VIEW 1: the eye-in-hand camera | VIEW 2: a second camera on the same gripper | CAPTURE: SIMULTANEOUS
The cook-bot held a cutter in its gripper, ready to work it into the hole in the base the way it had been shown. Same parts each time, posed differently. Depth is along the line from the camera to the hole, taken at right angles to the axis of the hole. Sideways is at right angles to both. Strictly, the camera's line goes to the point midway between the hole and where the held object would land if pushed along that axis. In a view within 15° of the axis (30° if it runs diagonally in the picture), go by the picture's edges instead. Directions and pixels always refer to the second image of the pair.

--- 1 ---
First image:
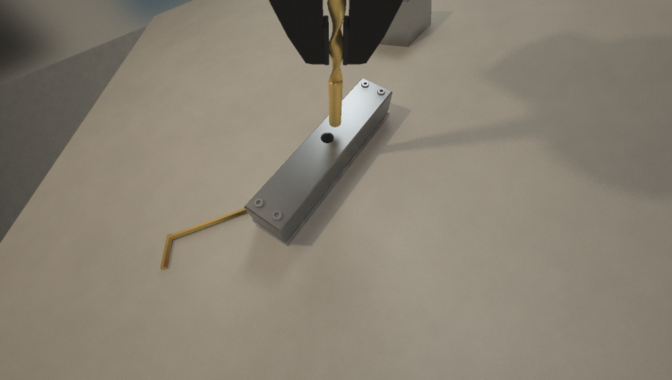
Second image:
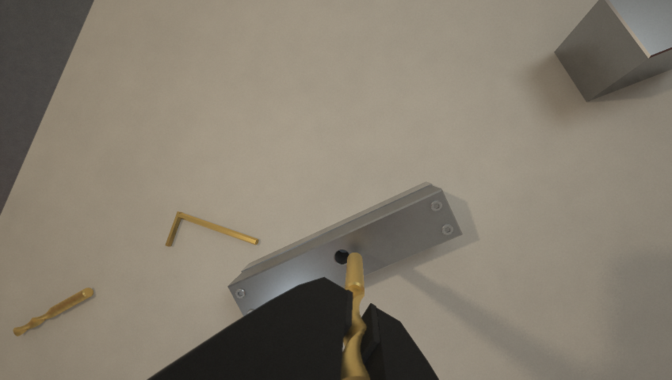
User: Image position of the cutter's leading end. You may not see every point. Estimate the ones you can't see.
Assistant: [354, 259]

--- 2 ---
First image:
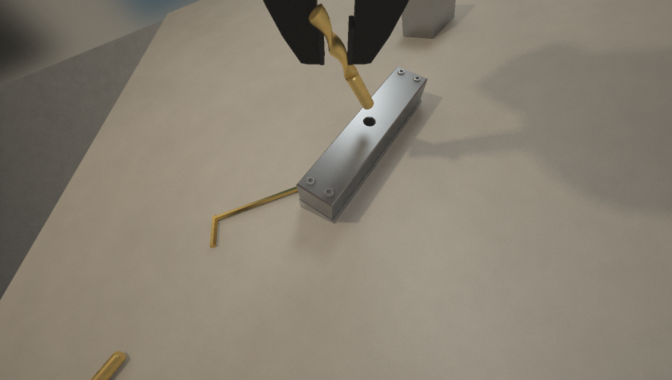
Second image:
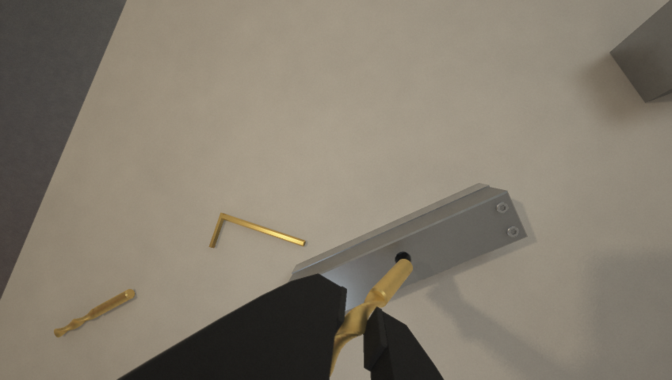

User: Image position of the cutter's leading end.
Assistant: [405, 266]

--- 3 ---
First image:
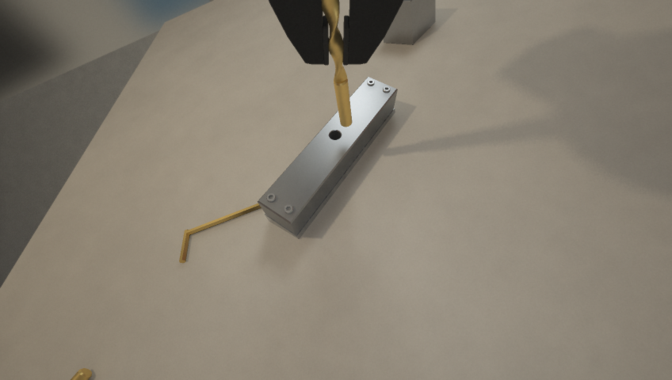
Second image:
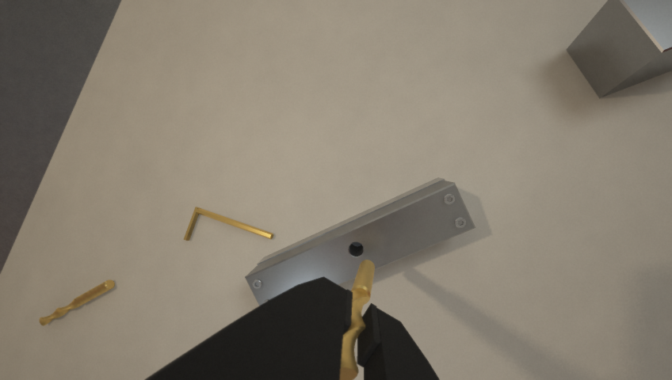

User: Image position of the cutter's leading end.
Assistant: [367, 266]

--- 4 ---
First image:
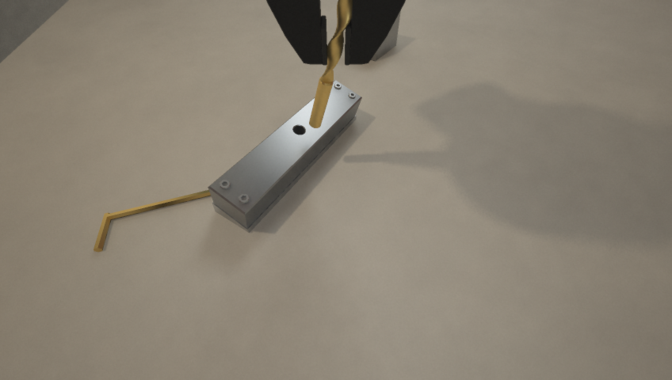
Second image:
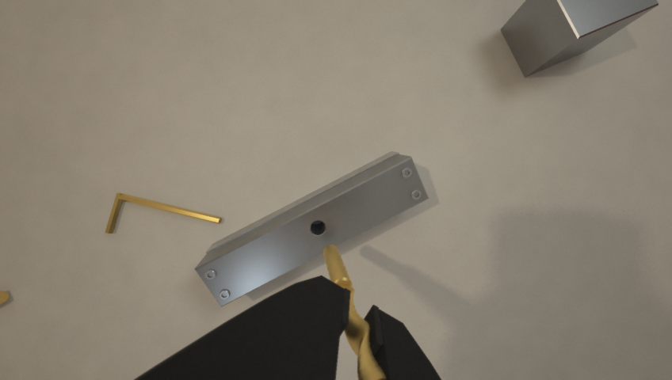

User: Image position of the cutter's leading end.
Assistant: [330, 251]

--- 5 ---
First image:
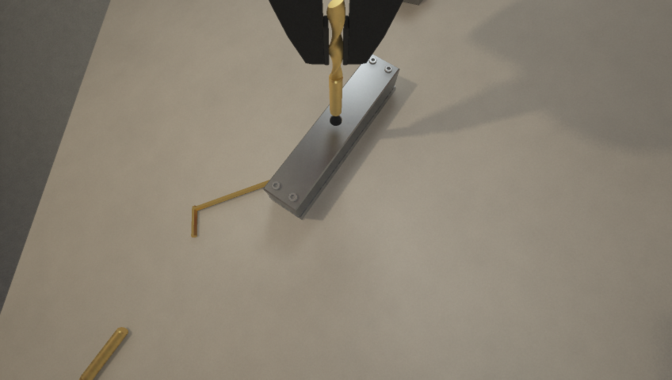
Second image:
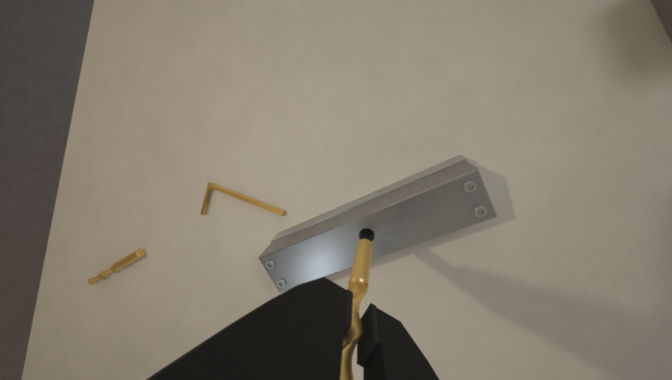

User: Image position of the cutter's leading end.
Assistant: [364, 244]

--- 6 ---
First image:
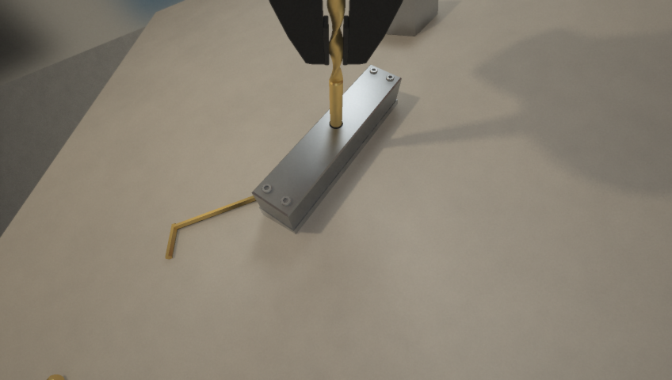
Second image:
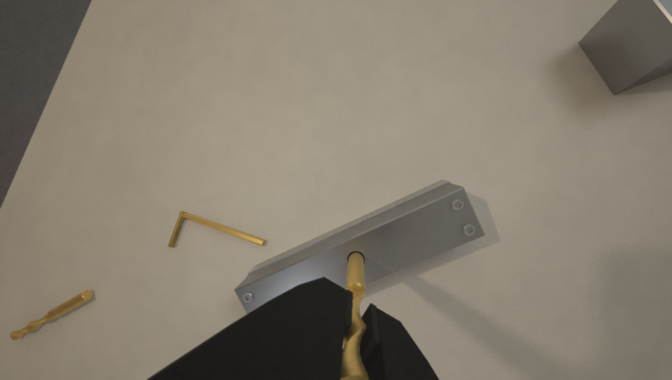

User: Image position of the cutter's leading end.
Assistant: [356, 259]
